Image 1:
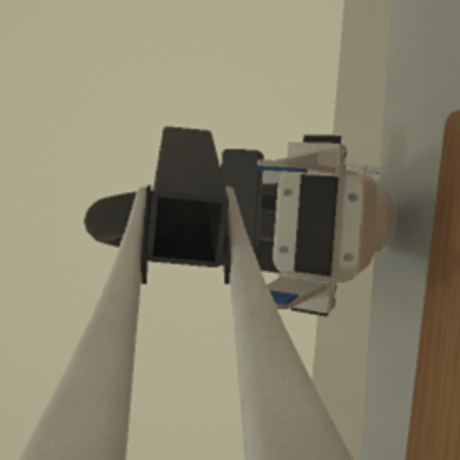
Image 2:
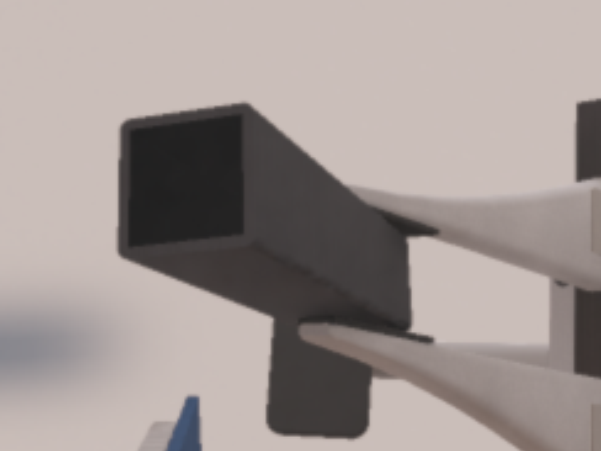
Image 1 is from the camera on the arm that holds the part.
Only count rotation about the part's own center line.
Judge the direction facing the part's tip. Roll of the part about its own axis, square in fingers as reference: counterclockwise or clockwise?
Counterclockwise
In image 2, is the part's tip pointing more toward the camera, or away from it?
Toward
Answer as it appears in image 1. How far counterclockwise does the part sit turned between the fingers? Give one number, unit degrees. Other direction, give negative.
-6
